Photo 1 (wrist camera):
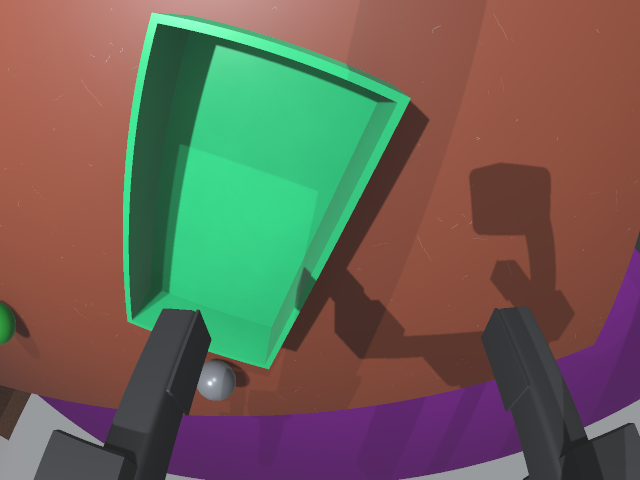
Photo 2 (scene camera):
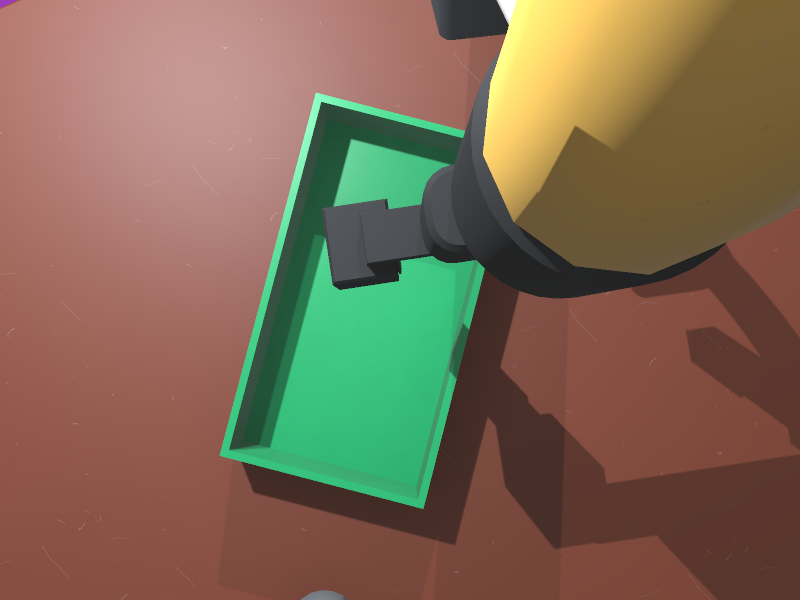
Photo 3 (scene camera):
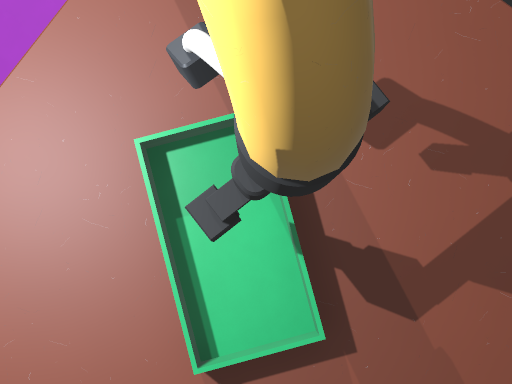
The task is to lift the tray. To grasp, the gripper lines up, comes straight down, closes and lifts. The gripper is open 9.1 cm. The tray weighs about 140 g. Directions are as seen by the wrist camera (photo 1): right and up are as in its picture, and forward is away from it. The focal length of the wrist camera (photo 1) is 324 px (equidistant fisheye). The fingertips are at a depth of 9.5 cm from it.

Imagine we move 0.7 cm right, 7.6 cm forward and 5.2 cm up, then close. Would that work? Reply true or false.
true
